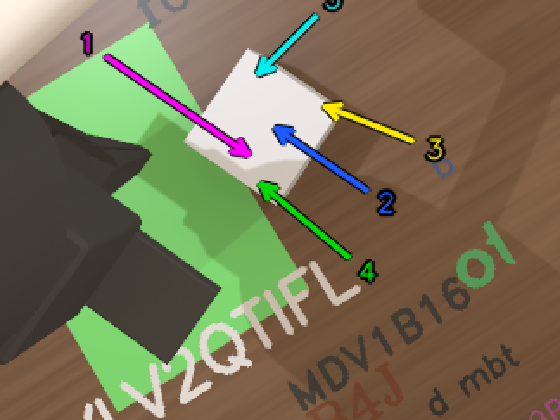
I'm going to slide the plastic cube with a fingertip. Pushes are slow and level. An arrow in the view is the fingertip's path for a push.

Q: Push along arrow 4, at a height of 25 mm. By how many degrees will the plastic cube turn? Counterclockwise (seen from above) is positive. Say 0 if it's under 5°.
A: -16
